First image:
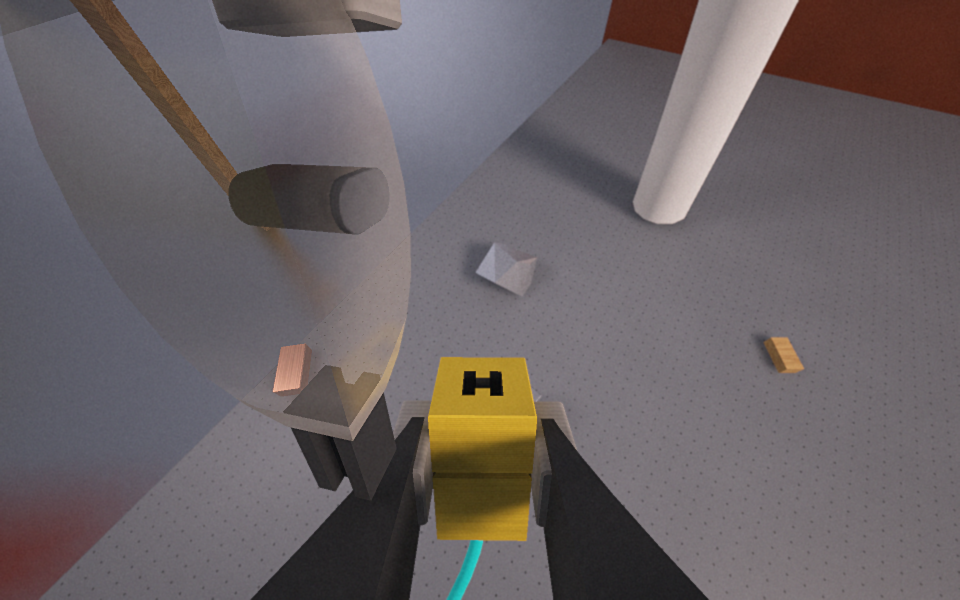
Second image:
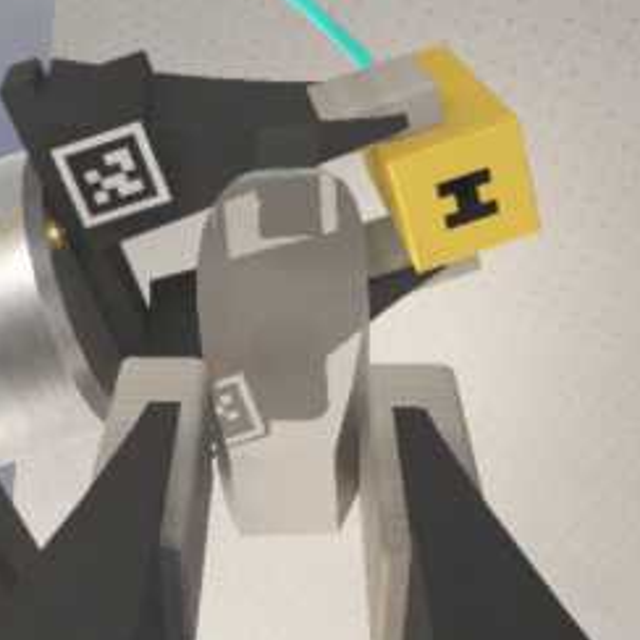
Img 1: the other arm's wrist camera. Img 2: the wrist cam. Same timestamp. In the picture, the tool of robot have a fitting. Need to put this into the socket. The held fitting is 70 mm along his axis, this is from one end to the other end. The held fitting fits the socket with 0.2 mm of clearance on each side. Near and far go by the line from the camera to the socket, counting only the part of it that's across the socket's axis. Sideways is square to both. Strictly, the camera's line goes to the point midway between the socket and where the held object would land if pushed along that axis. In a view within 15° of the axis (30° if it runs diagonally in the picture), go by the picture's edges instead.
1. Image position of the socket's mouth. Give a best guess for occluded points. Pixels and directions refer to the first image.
[482, 382]
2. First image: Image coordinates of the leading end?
[360, 468]
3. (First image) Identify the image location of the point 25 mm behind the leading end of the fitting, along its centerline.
[323, 360]
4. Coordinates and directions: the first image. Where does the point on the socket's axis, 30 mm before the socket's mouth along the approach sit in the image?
[483, 267]
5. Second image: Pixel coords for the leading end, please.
[289, 150]
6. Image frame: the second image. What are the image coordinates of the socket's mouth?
[467, 198]
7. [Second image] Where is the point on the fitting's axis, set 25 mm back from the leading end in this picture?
[288, 232]
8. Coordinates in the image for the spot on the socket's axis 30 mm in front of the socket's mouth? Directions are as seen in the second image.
[535, 295]
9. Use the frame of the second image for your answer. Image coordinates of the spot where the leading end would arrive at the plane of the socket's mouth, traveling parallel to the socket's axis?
[288, 145]
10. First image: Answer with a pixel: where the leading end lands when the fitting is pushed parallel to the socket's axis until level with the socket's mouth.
[361, 477]
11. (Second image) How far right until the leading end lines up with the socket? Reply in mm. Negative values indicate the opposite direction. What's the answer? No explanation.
23
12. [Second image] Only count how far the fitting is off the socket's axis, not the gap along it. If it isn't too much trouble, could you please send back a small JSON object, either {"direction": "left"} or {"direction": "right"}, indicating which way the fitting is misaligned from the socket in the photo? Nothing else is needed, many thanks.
{"direction": "left"}
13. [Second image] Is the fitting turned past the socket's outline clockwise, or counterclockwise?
clockwise
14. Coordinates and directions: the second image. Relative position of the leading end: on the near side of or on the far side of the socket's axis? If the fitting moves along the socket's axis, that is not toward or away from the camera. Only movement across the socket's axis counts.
near side
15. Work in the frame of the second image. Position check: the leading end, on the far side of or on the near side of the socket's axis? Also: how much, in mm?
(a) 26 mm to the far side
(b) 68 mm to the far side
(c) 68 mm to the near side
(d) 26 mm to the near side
d
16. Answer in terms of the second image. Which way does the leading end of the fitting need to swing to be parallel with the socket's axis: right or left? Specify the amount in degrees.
left, 9°
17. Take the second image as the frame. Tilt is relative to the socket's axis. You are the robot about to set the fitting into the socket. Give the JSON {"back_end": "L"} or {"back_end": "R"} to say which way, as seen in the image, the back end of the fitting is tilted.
{"back_end": "L"}
